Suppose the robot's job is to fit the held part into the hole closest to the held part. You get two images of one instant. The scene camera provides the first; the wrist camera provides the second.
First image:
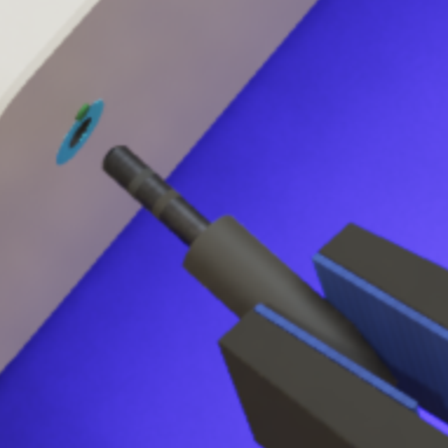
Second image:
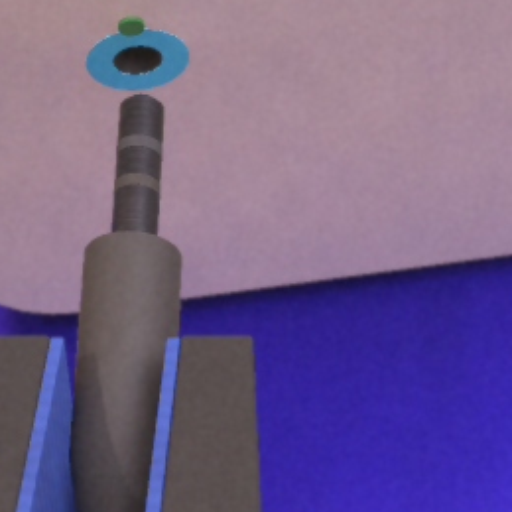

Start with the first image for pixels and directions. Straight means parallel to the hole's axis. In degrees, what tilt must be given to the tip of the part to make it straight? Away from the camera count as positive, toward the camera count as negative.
-6°
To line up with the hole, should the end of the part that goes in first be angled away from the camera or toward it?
toward
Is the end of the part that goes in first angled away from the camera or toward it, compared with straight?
away
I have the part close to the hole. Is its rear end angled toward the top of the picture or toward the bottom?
Bottom
